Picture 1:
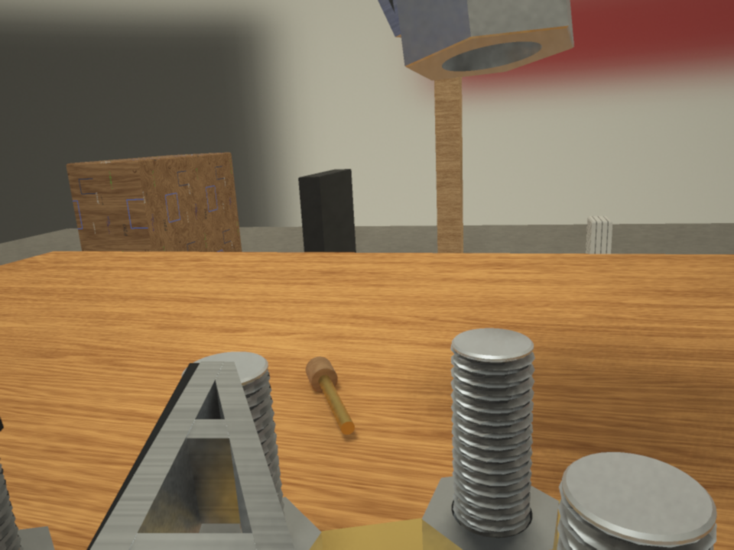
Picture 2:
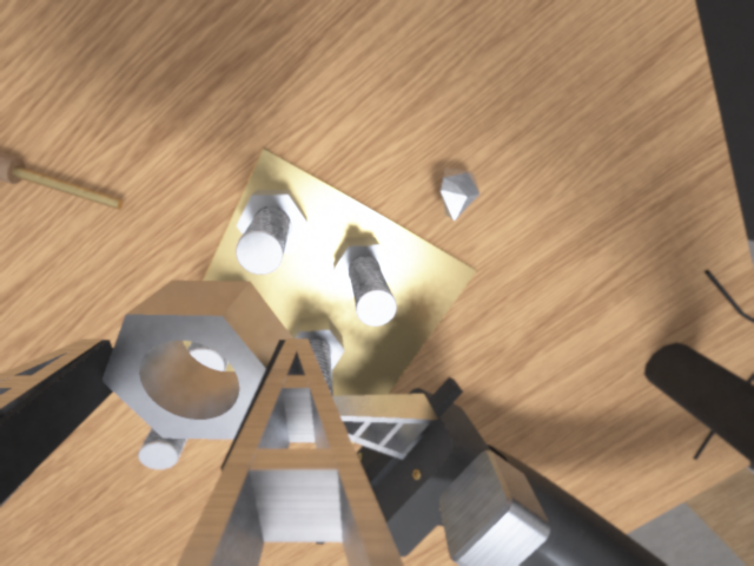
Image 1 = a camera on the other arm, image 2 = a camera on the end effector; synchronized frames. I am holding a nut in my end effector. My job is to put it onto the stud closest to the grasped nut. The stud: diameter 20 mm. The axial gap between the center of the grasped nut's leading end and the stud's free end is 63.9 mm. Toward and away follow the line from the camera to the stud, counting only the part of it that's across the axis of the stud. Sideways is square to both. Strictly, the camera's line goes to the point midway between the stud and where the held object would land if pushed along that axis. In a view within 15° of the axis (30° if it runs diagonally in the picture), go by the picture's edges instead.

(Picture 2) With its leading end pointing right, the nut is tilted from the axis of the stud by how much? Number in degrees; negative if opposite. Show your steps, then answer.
Leading end at [222, 338]
10 mm back along its center line: [204, 362]
If it were straight, that would be at [211, 362]
The difference has a component of 6.2 px left
At about 4.65 px/mm, that's 6.2 / 4.65 = 1.3 mm
Its rear end leans asin(1.3 / 10) = 7° that way, so its leading end points right
=> 7
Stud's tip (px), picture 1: [492, 341]
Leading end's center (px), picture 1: [490, 57]
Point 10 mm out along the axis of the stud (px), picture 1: [492, 301]
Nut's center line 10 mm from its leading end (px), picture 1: [485, 8]
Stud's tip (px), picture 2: [259, 253]
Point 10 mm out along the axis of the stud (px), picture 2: [255, 262]
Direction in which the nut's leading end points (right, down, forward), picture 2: [0.01, -0.40, 0.92]
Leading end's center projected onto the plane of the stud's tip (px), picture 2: [259, 255]
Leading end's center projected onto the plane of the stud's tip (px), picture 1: [489, 342]
